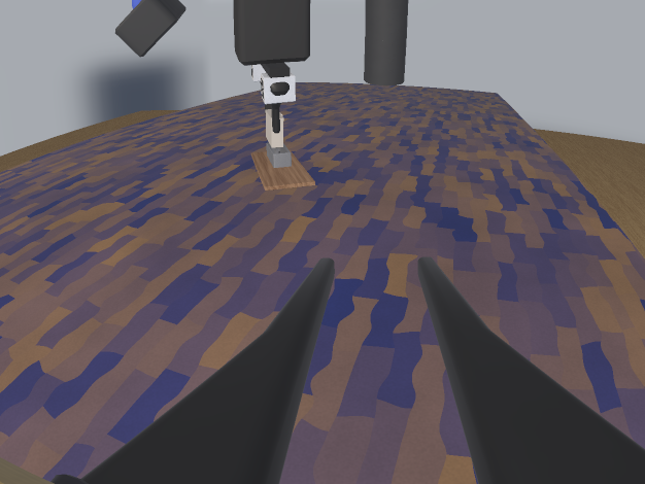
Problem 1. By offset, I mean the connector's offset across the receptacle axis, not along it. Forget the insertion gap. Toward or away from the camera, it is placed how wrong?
Too far away from the camera
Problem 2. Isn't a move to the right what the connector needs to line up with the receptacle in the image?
Yes
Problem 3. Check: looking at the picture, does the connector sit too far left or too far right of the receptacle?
Too far left
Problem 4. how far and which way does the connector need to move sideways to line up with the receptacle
2.8 mm right
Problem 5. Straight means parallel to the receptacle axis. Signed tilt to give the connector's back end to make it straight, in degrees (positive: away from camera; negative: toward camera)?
+3°
